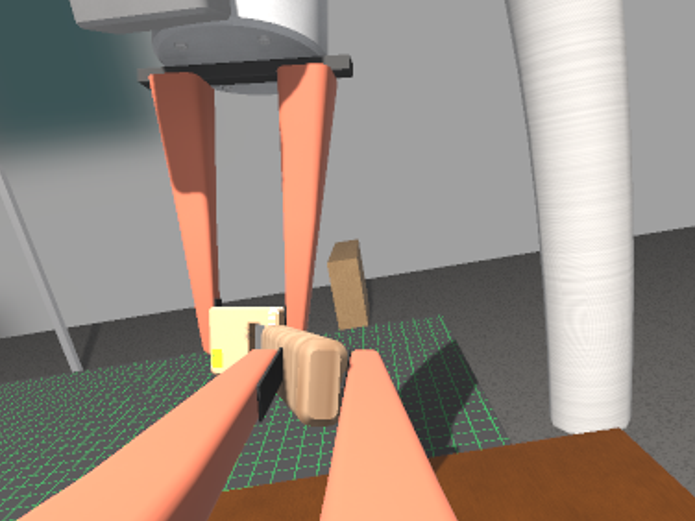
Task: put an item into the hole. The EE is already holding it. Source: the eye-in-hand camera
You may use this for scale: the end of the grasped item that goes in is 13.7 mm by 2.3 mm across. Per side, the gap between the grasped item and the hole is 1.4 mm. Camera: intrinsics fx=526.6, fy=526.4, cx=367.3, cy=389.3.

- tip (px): (256, 339)
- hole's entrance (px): (253, 342)
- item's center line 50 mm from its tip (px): (270, 349)
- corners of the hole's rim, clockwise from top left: (247, 323), (258, 323), (259, 360), (248, 360)
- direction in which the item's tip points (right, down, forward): [-0.30, -0.16, 0.94]
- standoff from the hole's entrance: 1.6 mm
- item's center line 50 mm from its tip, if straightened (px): (204, 345)
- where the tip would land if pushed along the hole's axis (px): (257, 339)
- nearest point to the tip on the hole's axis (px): (252, 342)

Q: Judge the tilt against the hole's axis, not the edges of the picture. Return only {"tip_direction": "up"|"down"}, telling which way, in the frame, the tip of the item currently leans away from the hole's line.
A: {"tip_direction": "up"}

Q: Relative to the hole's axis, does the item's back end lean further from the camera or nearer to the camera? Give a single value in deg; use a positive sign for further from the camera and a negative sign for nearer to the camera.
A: -26

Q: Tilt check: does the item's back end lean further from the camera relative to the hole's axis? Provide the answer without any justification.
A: no
